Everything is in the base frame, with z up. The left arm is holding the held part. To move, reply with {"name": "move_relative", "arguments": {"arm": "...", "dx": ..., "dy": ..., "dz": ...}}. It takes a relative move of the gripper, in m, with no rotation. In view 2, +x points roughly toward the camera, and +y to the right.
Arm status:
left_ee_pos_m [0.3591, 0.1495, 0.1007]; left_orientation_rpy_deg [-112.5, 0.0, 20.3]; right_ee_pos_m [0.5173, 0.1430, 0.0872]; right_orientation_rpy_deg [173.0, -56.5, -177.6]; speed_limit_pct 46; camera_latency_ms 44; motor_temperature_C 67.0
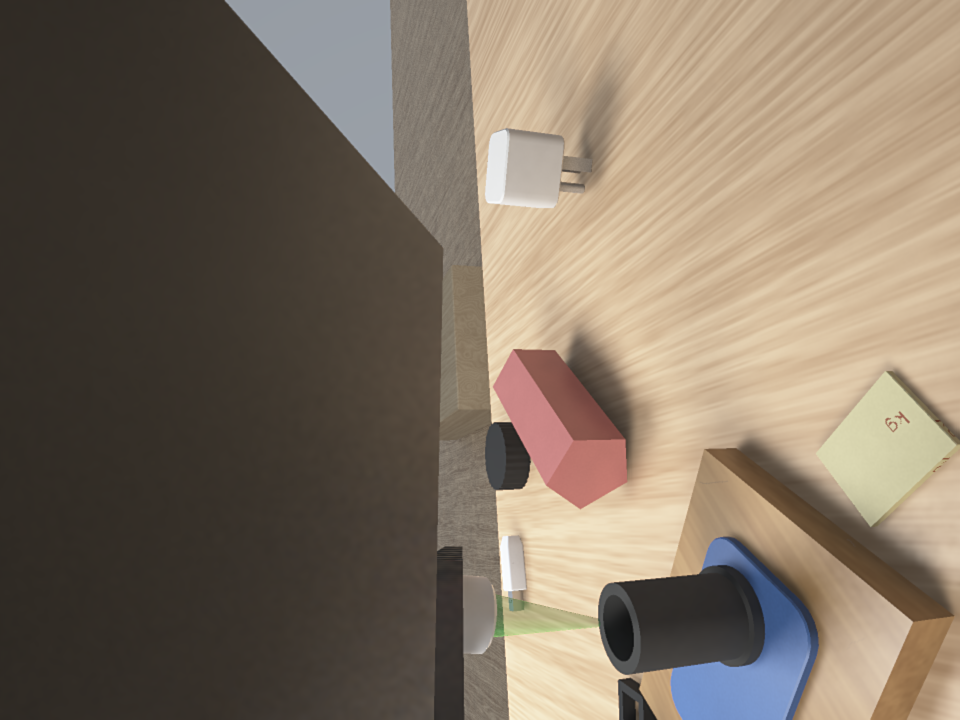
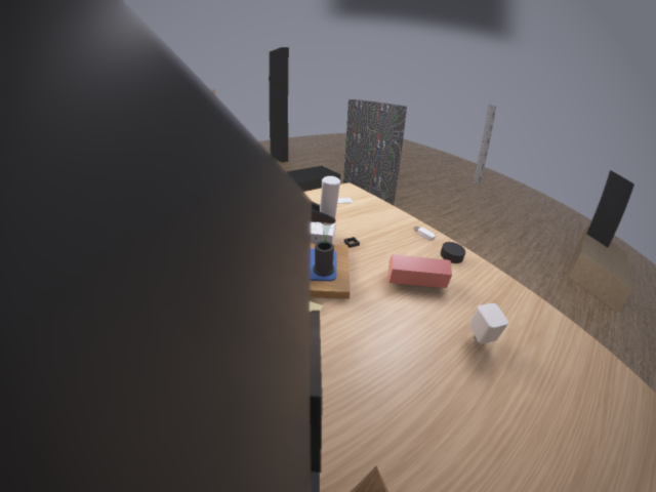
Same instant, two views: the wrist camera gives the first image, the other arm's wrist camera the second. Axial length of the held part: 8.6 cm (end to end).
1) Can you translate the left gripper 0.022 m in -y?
{"name": "move_relative", "arguments": {"arm": "left", "dx": 0.0000, "dy": -0.0220, "dz": 0.0000}}
